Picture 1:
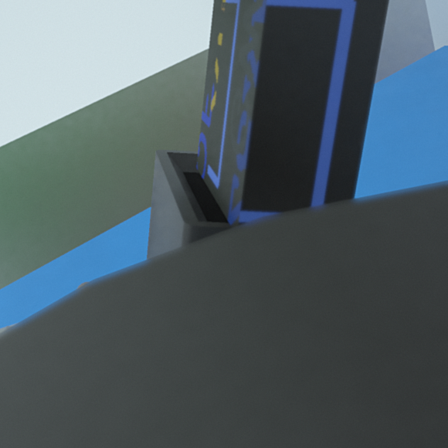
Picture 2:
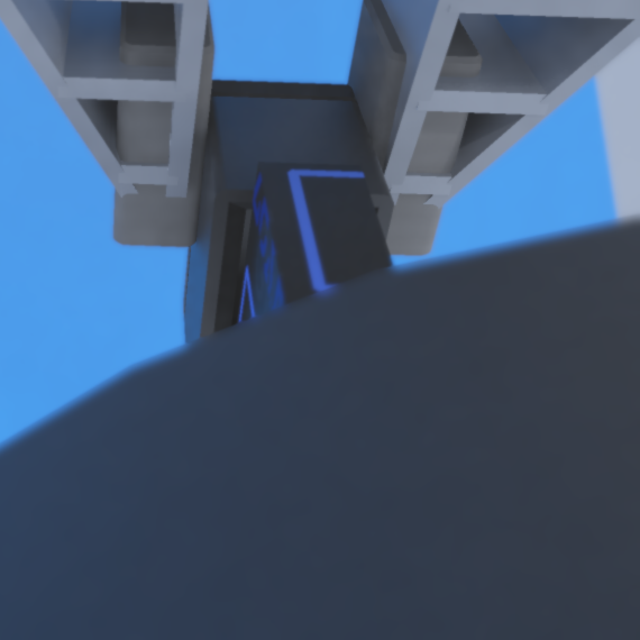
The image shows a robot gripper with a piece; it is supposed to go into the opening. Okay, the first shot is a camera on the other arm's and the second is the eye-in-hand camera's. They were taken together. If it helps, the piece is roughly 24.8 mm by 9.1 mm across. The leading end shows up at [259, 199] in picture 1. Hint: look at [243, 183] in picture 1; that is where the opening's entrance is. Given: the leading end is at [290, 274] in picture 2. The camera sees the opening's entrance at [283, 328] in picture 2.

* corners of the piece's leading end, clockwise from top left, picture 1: [196, 168], [275, 172], [346, 242], [236, 237]
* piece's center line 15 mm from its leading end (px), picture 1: [279, 44]
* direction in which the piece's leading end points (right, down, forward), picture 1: [-0.05, 0.95, 0.31]
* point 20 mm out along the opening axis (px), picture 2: [308, 474]
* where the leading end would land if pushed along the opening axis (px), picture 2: [290, 273]
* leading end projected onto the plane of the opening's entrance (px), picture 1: [258, 201]
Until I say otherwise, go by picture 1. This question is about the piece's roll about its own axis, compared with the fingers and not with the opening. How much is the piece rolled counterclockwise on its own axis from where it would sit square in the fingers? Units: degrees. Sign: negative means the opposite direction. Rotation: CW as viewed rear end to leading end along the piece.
0
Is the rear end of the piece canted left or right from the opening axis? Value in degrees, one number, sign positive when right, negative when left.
0
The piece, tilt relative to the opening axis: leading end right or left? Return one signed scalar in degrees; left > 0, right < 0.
0
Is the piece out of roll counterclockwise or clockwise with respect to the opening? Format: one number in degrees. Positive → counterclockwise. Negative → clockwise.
0
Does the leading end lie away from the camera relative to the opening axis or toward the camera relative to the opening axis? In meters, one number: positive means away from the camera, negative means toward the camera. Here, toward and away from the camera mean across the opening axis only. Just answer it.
-0.007
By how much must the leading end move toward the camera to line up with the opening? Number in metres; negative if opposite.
-0.007
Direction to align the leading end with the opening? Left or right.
left
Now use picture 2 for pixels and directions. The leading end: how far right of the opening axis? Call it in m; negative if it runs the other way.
+0.002
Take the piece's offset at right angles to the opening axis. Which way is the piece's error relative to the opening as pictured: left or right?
Right
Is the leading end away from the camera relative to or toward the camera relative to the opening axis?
toward
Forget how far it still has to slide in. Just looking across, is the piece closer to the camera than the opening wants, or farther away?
closer
